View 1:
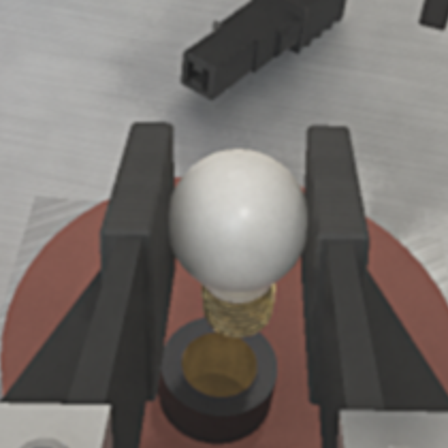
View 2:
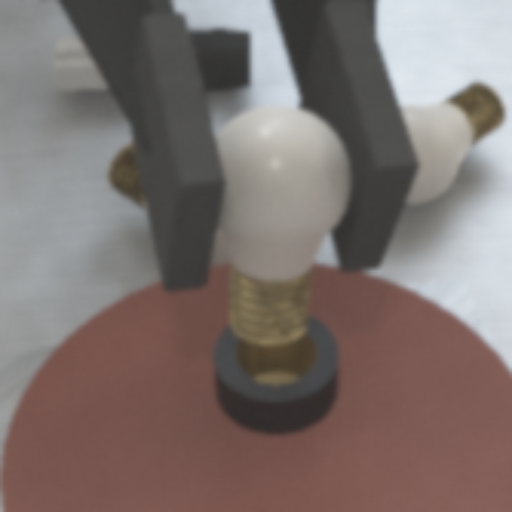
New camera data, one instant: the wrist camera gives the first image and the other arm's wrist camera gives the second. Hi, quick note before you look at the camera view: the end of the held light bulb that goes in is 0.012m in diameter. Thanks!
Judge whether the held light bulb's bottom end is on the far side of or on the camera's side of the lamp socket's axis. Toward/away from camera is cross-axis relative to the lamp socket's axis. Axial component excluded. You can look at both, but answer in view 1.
far side

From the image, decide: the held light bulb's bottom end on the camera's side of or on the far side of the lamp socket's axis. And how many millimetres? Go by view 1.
4 mm to the far side

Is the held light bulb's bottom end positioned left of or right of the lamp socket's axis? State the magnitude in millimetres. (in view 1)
2 mm right

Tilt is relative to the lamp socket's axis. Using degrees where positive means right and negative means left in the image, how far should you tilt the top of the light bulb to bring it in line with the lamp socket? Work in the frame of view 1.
5°

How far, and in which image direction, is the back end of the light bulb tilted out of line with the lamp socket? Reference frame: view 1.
5° to the left

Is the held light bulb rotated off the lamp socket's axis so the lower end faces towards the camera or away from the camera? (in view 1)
away

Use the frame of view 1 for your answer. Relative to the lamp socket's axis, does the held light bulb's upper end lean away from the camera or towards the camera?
towards
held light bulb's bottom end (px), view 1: (238, 307)
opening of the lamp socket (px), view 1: (219, 363)
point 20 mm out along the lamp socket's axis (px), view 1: (231, 286)
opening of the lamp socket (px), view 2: (276, 353)
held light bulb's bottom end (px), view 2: (268, 324)
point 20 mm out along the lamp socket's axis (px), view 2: (275, 262)
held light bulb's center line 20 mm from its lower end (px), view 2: (274, 211)
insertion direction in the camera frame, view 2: [-0.01, 0.54, 0.84]
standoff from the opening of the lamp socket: 11 mm
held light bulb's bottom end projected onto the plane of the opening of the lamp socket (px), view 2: (269, 371)
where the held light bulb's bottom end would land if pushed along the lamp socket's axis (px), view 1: (231, 347)

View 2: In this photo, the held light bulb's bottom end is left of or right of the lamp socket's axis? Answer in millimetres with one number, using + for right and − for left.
-1
